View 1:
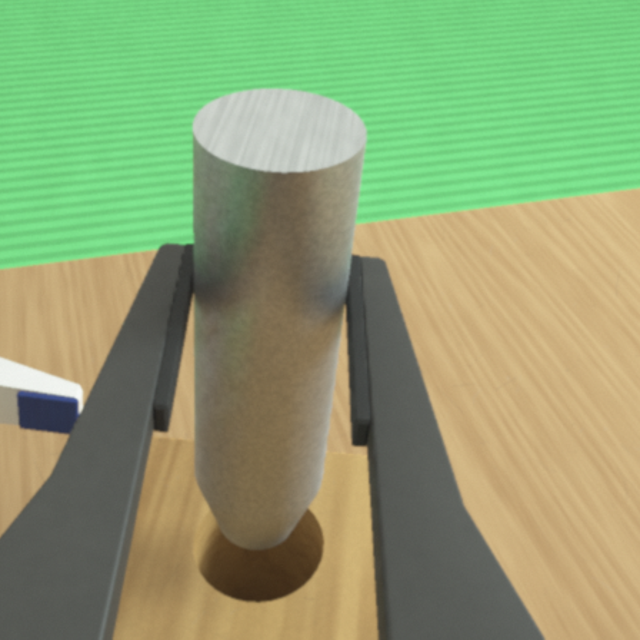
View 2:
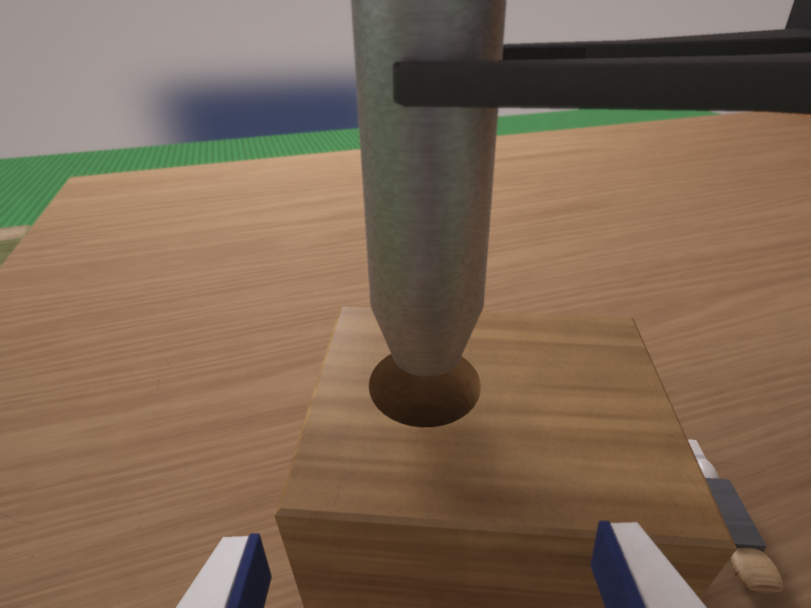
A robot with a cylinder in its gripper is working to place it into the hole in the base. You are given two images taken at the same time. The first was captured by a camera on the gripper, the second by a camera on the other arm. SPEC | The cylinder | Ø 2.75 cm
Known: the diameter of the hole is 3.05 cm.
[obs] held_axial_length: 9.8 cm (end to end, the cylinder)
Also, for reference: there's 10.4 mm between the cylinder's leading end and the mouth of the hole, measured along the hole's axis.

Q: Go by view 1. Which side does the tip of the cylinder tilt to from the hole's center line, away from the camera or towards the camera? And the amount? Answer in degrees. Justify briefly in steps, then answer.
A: Tip at (255, 516)
50 mm back along its center line: (265, 353)
If it were straight, that would be at (240, 351)
The difference has a component of 2.7 px towards the camera
At about 3.55 px/mm, that's 2.7 / 3.55 = 0.8 mm
Its back end leans asin(0.8 / 50) = 1° that way, so its tip points away from the camera
=> away, 1°
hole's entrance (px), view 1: (258, 542)
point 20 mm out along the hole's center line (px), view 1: (253, 486)
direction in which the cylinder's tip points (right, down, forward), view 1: [-0.03, 0.80, 0.59]
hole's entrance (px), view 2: (424, 383)
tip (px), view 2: (426, 354)
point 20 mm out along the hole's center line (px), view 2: (425, 326)
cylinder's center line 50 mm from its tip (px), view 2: (427, 162)
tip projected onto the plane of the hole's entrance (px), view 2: (426, 382)
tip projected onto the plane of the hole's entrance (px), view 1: (258, 544)
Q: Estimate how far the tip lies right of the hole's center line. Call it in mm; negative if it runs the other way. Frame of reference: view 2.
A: 0.5
